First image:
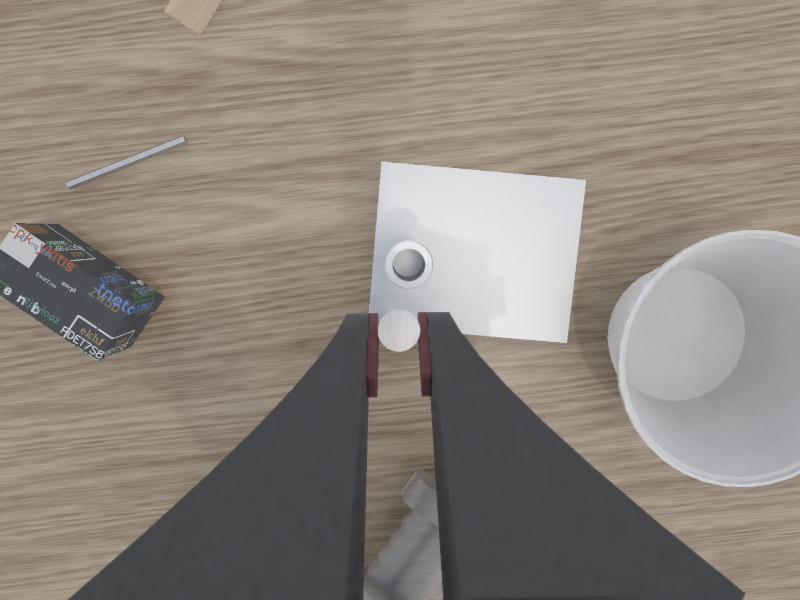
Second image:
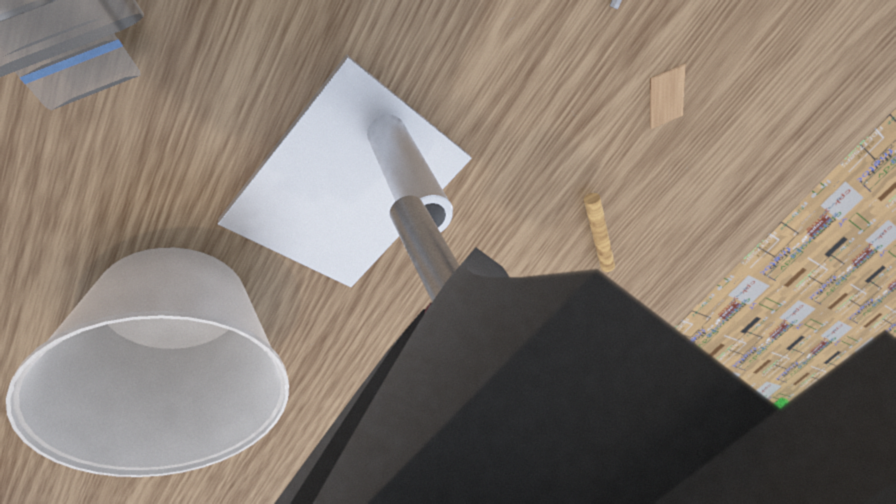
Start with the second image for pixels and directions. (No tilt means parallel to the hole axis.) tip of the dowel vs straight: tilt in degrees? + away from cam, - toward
-5°
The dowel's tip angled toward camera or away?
toward
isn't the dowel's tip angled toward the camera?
yes
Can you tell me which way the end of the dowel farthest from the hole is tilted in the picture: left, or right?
Right
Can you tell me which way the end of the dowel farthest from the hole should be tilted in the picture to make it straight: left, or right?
Left
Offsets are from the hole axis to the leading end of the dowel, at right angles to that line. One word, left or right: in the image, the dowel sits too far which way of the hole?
left
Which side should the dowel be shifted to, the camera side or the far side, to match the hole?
The far side, 14.5 mm.
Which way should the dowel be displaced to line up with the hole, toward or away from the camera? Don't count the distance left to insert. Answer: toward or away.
away
